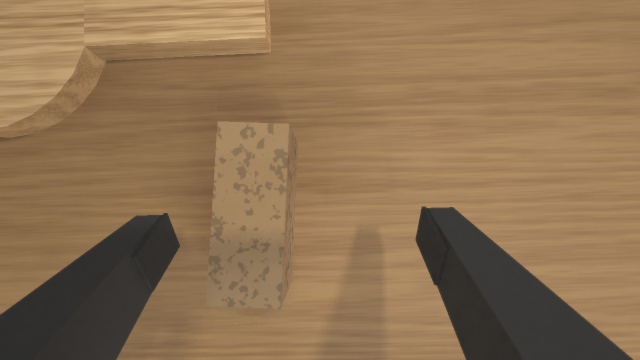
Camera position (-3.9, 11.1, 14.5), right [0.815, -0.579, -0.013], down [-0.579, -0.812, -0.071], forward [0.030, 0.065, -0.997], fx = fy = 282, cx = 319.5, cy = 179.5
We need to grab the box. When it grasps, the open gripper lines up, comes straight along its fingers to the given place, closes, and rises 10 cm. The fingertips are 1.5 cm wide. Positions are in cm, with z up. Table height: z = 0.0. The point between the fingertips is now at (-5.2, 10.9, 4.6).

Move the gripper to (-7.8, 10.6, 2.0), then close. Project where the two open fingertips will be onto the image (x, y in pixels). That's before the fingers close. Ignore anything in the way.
(159, 261) and (353, 257)

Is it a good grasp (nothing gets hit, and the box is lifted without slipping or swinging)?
Yes
